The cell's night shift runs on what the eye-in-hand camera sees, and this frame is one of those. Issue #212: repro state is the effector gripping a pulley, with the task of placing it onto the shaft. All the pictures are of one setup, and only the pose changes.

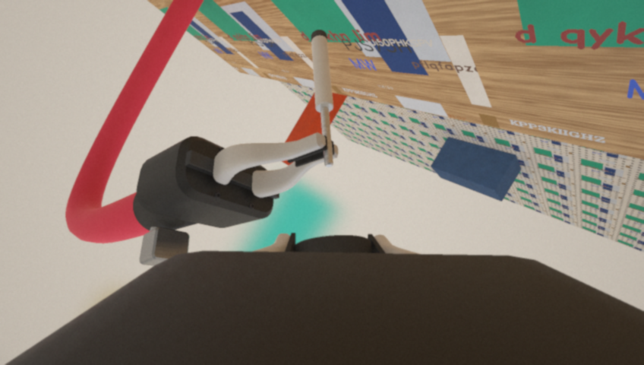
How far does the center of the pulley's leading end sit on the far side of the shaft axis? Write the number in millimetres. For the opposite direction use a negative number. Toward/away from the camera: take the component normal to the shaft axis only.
-19.6
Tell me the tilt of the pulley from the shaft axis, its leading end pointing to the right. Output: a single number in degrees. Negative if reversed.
-1
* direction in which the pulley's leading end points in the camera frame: [-0.06, -0.91, 0.41]

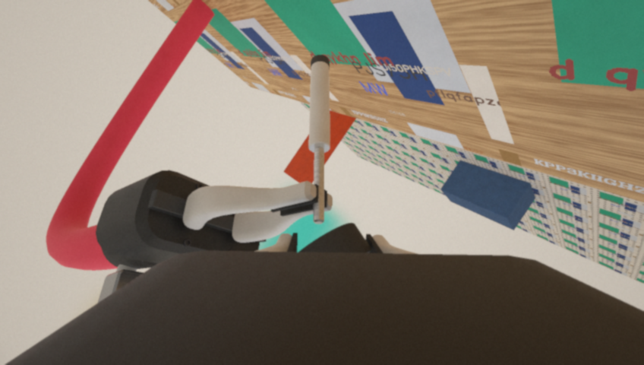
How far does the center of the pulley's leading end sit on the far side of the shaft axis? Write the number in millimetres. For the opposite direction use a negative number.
+2.5
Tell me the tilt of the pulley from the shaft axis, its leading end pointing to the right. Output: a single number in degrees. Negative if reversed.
-32
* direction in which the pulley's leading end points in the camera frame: [-0.51, -0.79, 0.34]

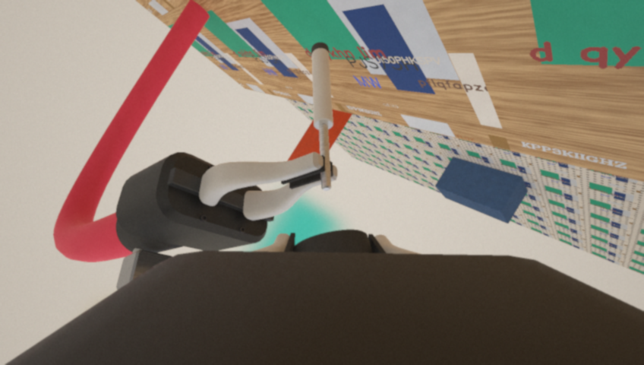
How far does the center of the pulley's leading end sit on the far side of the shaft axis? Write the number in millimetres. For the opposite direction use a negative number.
-4.5
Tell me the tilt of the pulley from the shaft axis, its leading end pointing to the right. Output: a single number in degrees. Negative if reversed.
-9
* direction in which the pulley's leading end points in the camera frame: [-0.18, -0.87, 0.45]

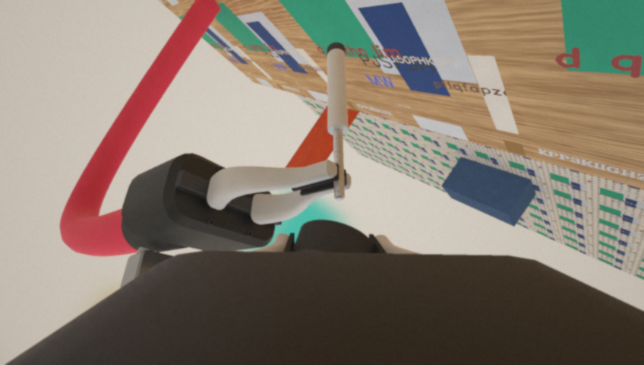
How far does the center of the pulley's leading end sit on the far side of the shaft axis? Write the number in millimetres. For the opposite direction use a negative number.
-1.1
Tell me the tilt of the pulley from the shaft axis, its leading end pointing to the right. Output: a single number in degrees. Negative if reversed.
+15
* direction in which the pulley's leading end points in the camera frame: [0.30, -0.77, 0.57]
